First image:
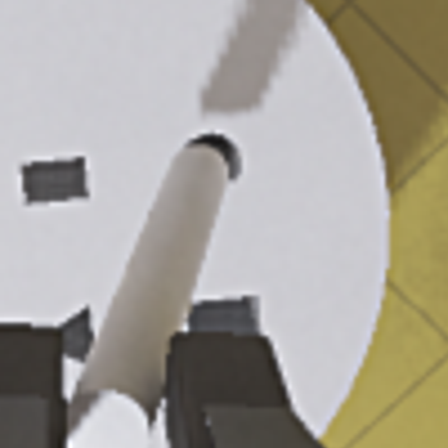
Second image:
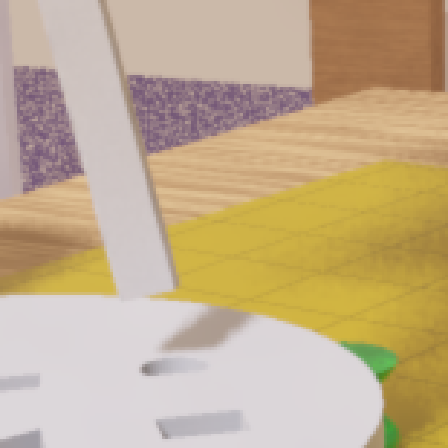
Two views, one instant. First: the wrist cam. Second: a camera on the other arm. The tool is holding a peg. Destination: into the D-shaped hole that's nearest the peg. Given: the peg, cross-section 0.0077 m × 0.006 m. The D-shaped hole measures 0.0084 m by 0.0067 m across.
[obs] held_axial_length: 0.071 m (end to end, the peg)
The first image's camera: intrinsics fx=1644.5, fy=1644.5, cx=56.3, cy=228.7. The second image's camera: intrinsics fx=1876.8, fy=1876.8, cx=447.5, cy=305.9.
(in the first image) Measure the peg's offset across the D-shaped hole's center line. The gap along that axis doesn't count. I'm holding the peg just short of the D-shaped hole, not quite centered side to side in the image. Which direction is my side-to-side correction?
Rightward.
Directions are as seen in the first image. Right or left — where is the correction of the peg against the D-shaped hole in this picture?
Right
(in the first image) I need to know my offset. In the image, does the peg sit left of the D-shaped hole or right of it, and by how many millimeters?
Left of it, 1.8 mm
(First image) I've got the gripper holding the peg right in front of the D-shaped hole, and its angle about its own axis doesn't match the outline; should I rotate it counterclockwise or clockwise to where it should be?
Rotate it 9.3° counterclockwise.
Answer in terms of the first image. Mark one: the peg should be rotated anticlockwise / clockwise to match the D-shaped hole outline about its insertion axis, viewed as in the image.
anticlockwise
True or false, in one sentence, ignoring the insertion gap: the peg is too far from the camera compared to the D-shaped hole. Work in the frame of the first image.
False, it is not too far from the camera.
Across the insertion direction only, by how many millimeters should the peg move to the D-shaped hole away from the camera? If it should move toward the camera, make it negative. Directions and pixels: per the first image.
+2.1 mm
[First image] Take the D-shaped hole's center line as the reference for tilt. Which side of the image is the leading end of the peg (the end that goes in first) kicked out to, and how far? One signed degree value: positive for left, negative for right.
-10.8°
